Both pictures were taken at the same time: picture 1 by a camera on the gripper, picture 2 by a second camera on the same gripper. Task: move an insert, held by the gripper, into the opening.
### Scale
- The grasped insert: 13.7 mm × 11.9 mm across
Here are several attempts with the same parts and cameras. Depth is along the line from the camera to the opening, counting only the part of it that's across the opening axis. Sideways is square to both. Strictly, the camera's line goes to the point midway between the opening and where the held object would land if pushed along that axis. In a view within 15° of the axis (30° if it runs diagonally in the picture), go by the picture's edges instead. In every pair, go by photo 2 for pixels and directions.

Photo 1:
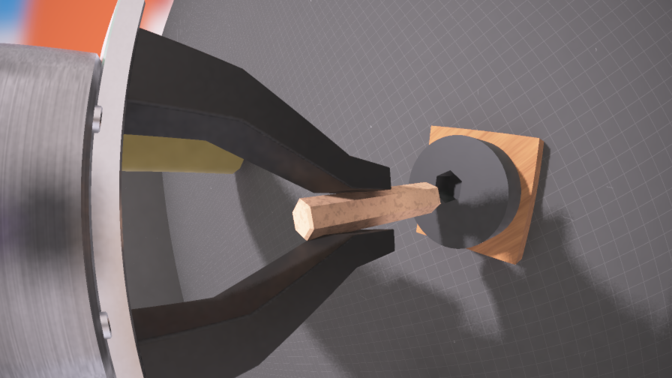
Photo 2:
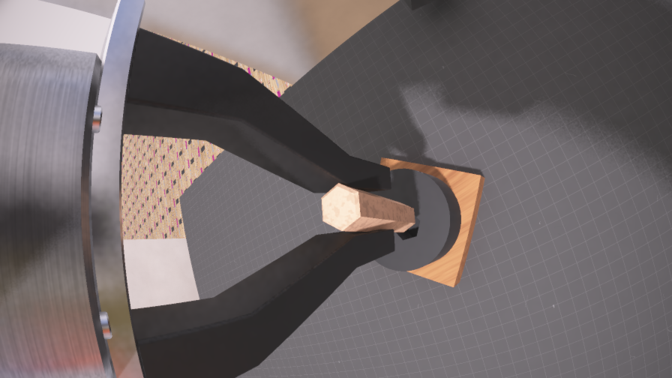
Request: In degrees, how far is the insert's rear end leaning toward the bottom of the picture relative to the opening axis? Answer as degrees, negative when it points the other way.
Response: -3
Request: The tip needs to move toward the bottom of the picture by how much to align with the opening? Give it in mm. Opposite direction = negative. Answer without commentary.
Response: 3.9
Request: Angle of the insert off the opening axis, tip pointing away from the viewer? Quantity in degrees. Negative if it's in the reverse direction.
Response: 8
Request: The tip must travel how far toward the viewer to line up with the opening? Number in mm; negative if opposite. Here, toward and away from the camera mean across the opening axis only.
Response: -3.5

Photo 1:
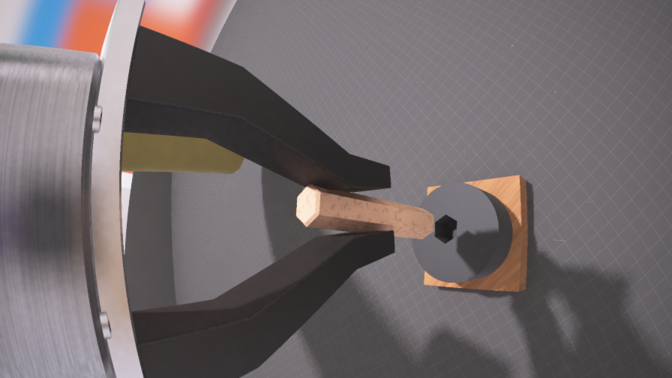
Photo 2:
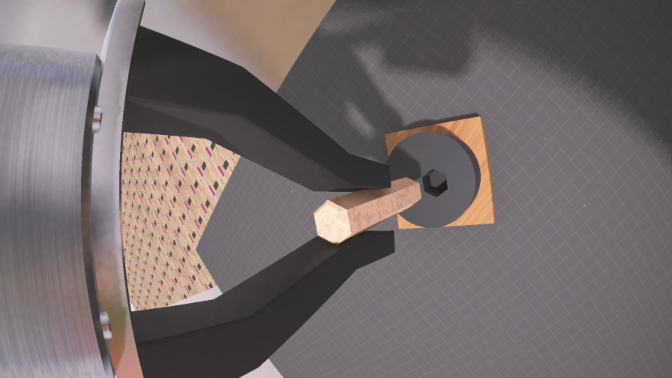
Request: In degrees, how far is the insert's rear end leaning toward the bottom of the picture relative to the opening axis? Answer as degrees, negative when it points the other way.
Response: 0
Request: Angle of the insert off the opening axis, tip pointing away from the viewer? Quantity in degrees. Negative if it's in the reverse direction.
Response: 0
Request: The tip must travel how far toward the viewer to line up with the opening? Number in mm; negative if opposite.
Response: 4.5

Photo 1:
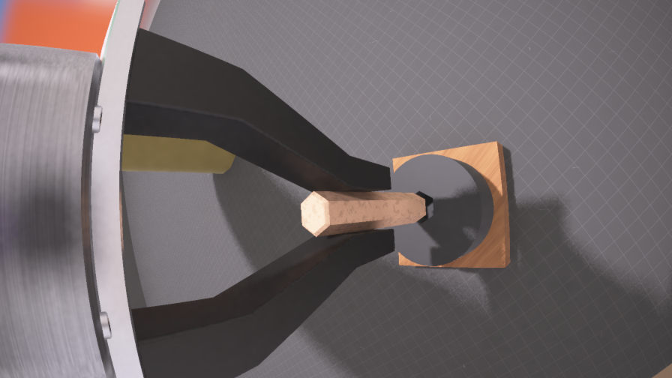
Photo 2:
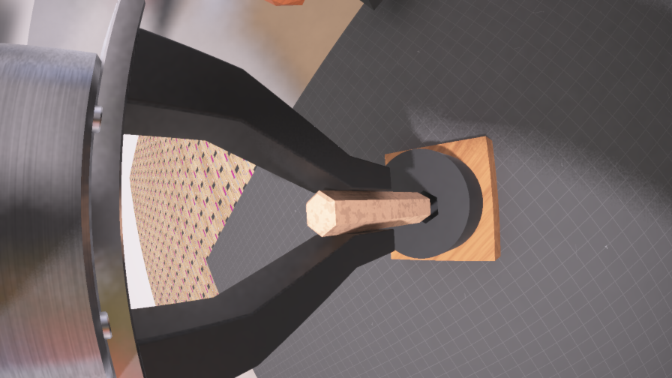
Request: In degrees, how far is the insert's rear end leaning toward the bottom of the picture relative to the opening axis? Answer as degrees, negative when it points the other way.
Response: 0
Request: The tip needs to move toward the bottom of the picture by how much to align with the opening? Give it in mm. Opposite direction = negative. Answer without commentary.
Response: 0.0
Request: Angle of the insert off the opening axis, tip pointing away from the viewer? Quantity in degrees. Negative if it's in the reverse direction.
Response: 0
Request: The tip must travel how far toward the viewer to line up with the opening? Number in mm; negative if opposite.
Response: 0.0

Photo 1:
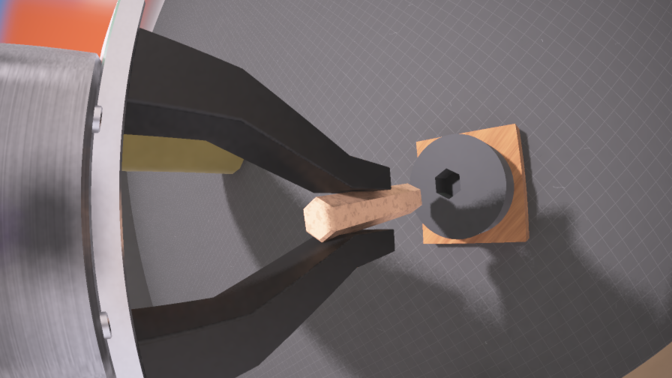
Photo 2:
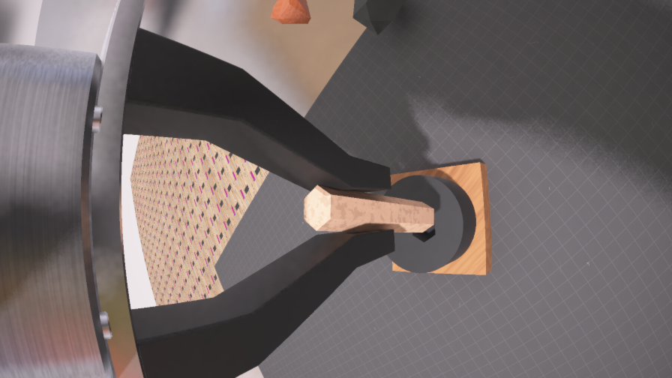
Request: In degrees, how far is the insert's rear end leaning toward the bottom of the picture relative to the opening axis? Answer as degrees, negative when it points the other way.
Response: -6
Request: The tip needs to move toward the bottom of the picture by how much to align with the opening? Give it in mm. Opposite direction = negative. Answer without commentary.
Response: 5.0
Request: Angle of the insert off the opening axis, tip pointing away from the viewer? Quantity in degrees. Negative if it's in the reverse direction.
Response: -2
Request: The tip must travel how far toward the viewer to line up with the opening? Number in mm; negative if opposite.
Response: -11.4

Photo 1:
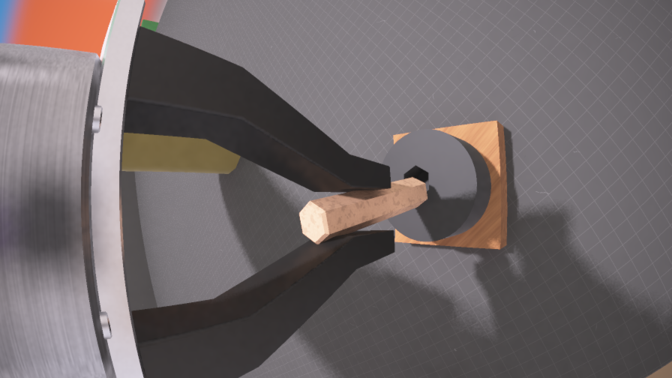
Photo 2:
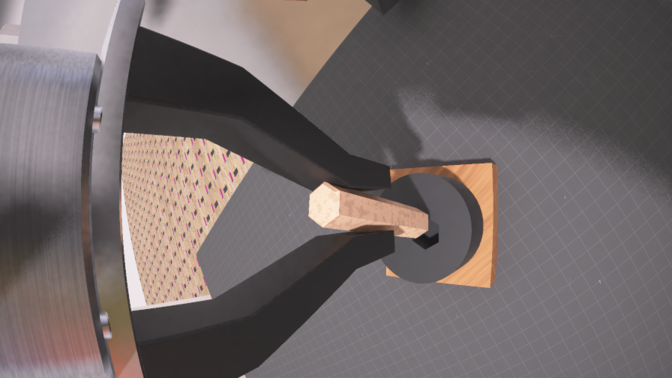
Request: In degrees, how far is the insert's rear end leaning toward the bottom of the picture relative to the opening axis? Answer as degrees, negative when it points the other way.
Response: -9
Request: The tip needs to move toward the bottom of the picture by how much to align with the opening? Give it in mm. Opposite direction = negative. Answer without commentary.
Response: 5.3
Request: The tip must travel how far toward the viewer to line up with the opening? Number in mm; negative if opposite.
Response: 1.2
